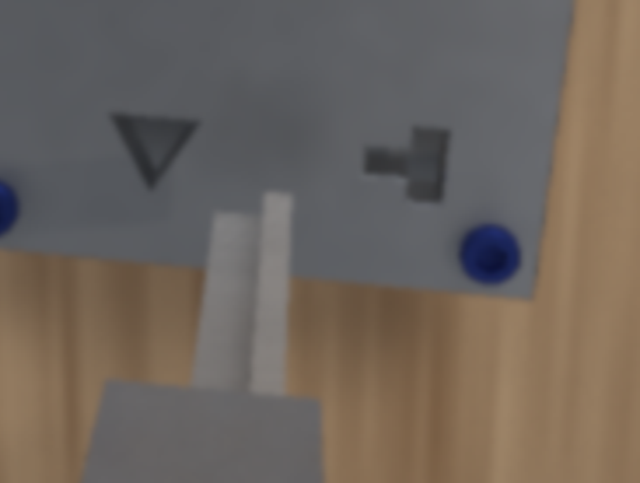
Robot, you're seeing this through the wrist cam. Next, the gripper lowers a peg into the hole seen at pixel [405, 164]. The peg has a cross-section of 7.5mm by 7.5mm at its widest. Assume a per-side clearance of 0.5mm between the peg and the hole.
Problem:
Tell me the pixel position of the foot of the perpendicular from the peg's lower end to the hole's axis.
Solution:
[411, 214]
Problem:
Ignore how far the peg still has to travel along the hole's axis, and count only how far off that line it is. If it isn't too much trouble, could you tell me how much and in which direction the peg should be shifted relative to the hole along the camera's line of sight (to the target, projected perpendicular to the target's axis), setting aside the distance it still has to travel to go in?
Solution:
1.2 mm toward the camera
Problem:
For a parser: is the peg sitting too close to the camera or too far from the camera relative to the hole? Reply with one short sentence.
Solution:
It is too far from the camera.
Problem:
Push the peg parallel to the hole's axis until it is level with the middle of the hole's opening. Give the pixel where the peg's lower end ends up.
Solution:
[256, 175]
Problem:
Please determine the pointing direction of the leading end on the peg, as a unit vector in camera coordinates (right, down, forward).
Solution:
[0.10, -0.32, 0.94]
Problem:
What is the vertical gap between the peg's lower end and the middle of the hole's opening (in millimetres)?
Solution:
13.5
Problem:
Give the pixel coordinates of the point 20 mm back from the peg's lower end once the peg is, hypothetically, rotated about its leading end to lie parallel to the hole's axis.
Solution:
[242, 314]
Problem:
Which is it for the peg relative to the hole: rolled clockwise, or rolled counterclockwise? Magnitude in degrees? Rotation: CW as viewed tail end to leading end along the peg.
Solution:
0°
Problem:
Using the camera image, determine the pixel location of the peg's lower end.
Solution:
[251, 225]
